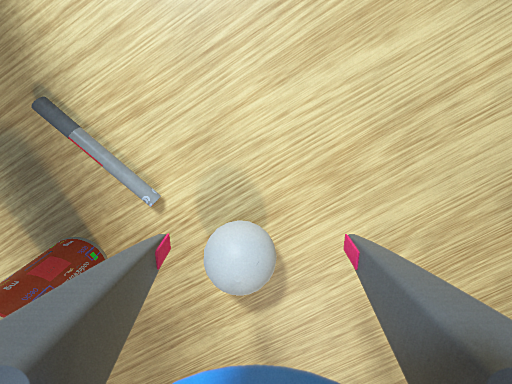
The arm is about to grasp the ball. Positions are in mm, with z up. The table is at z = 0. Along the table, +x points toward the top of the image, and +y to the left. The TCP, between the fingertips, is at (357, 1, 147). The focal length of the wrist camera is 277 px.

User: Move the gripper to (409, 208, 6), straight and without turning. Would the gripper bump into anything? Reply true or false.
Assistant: false

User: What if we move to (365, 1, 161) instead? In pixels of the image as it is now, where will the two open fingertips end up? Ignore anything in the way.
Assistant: (160, 240) and (354, 240)

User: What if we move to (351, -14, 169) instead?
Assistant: (191, 273) and (389, 273)

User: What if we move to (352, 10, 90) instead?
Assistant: (182, 210) and (309, 210)

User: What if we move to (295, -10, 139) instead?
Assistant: (201, 322) and (348, 322)

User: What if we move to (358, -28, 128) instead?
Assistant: (227, 225) and (383, 225)

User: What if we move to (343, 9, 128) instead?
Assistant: (169, 246) and (320, 246)

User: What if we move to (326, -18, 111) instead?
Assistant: (218, 256) and (352, 256)

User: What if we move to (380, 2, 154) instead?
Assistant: (160, 205) and (351, 205)
